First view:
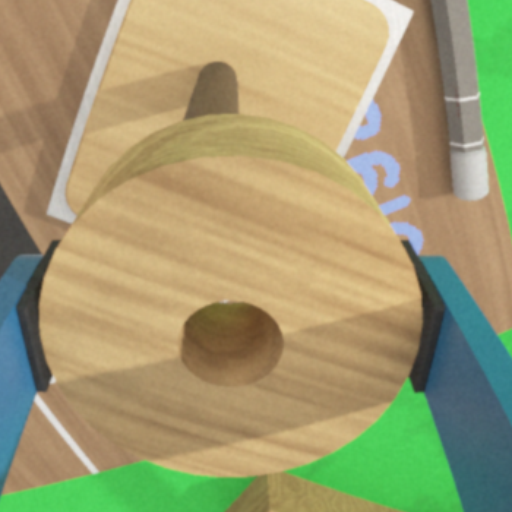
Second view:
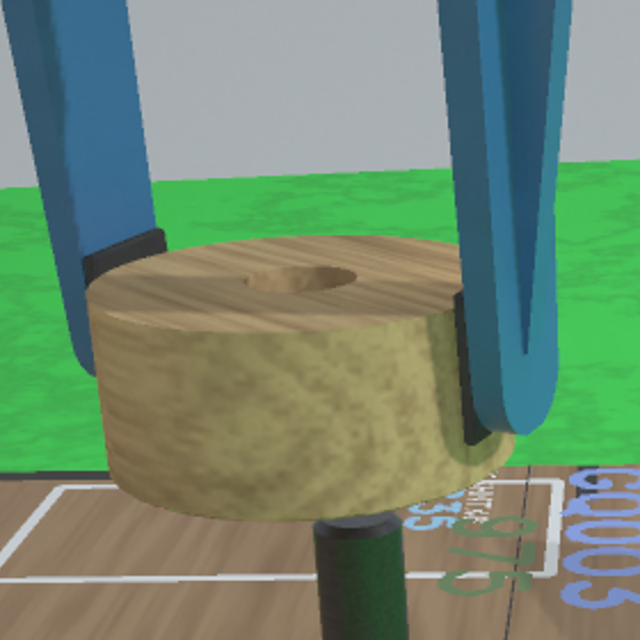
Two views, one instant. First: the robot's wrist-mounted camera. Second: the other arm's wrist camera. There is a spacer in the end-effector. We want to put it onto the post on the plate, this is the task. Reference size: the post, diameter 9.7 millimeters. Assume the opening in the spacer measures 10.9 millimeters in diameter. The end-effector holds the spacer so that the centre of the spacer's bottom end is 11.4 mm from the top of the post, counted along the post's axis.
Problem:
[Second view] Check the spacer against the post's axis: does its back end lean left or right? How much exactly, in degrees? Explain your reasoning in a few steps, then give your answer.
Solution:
Leading end at (314, 451)
10 mm back along its center line: (307, 355)
If it were straight, that would be at (307, 355)
The difference has a component of 0.0 px left
At about 10.31 px/mm, that's 0.0 / 10.31 = 0.0 mm
Its back end leans asin(0.0 / 10) = 0° that way
So: 0°

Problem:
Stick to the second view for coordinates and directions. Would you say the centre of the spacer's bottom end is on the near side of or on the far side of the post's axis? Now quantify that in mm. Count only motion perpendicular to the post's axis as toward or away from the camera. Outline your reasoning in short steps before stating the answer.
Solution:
The second view: leading end at (314, 451), post at (356, 515)
The first view: leading end at (230, 267), post at (207, 154)
Let g be the gap along the axis, d the offset away from the second view's camera, and s the offset to the right in the second view
s ≈ -3.8 mm
In the second view it looks 6.7 mm out along the axis: 0.94 g + 0.35 d = 6.7
In the first view it looks 13.9 mm out along the axis: 0.28 g - 0.71 d - 0.64 s = 13.9
Solving: g = 11.5 mm, d = -11.6 mm
So: 11.6 mm to the near side

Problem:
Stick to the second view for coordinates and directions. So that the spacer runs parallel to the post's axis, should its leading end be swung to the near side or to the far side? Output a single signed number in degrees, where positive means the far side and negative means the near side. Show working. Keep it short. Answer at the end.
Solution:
Leading end at (314, 451)
10 mm back along its center line: (307, 355)
If it were straight, that would be at (307, 355)
The difference has a component of 0.0 px to the far side
At about 2.72 px/mm, that's 0.0 / 2.72 = 0.0 mm
Its back end leans asin(0.0 / 10) = 0° that way
So: 0

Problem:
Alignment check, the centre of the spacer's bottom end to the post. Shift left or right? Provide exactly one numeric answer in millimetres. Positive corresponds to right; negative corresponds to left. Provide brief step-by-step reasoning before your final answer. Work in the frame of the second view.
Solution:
Leading end at (314, 451), post at (356, 515)
Gap along the axis ≈ 11.4 mm
Pushed straight on, it lands at (323, 556)
Its miss has a component of 36.2 px left
Scale that way ≈ 9.54 px/mm
Offset = 36.2 / 9.54 = 3.8 mm
So: +3.8
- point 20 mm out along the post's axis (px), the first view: (200, 207)
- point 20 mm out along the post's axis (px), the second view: (343, 336)
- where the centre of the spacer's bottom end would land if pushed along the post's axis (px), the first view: (230, 231)
